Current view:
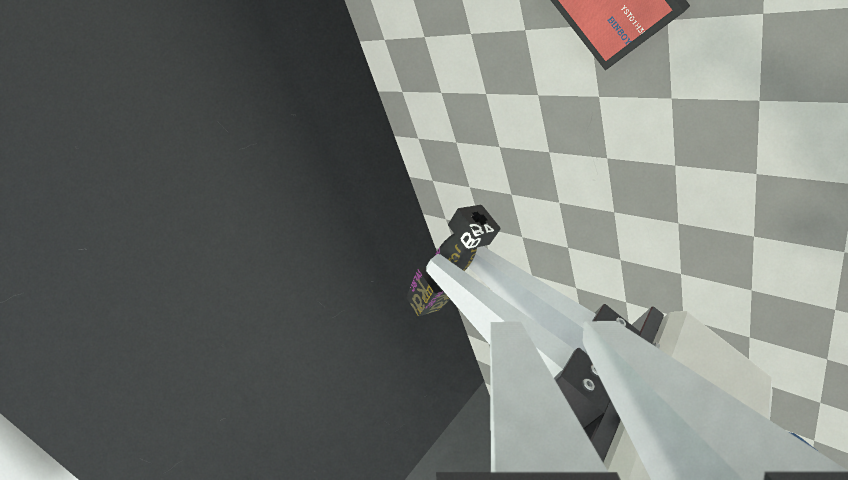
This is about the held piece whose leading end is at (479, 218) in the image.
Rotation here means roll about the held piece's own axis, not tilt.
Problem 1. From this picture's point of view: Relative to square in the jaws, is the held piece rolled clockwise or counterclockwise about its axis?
Clockwise
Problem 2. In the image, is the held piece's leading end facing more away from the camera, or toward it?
Toward
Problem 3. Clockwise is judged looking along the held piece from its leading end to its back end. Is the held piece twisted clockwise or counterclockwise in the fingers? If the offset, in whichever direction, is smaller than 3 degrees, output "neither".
Clockwise
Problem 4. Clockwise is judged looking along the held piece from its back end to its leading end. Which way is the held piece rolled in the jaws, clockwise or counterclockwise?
Counterclockwise
